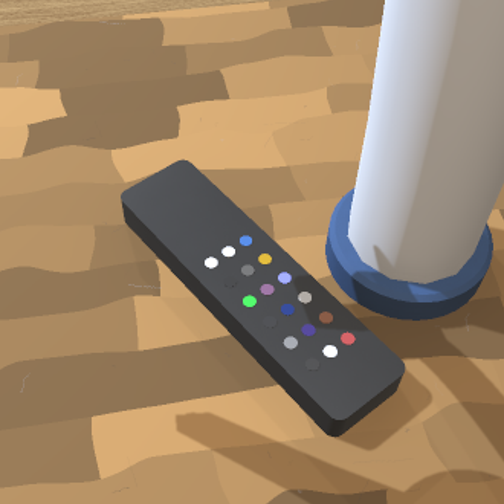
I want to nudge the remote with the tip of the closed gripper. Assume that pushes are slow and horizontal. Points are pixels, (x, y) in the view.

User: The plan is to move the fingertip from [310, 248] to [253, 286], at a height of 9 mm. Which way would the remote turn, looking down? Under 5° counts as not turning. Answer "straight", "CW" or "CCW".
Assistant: straight

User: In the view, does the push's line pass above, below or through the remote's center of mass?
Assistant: Through it

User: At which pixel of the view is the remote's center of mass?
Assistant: [251, 286]

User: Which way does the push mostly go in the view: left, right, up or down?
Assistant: left
